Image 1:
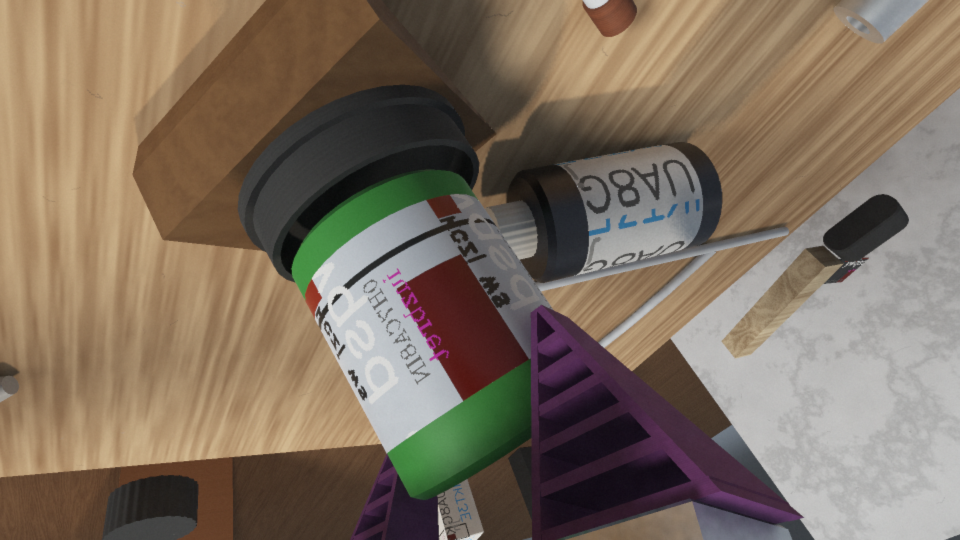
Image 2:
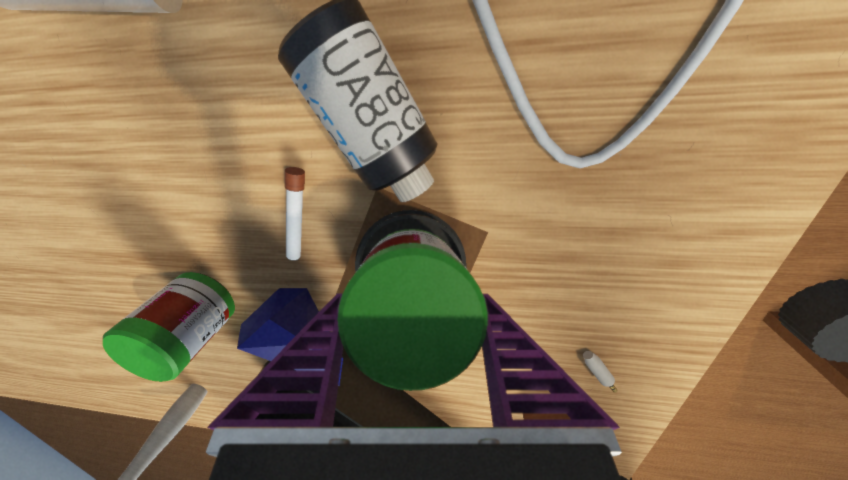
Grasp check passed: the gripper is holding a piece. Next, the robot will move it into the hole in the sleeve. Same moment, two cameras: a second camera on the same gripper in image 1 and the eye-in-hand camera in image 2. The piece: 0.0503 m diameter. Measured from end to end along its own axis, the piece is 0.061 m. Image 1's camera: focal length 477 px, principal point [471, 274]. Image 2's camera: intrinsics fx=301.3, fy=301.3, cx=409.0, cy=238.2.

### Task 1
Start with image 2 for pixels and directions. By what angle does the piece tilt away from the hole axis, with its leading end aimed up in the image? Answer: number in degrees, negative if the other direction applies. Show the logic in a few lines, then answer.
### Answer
Leading end at [411, 275]
50 mm back along its center line: [412, 311]
If it were straight, that would be at [412, 311]
The difference has a component of 0.0 px down in the image
At about 2.62 px/mm, that's 0.0 / 2.62 = 0.0 mm
Its tail end leans asin(0.0 / 50) = 0° that way
Answer: 0
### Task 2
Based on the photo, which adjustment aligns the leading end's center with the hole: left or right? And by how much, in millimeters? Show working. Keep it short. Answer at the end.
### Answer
Leading end at [411, 275], hole at [410, 270]
Gap along the axis ≈ 2.6 mm
Pushed straight in, it lands at [411, 274]
Its miss has a component of 0.8 px right
Scale that way ≈ 1.86 px/mm
Offset = 0.8 / 1.86 = 0.4 mm
Answer: 0.4 mm left
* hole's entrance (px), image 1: [384, 220]
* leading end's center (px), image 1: [381, 229]
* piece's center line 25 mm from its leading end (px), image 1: [430, 309]
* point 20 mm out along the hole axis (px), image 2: [410, 280]
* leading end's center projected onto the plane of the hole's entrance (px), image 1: [377, 221]
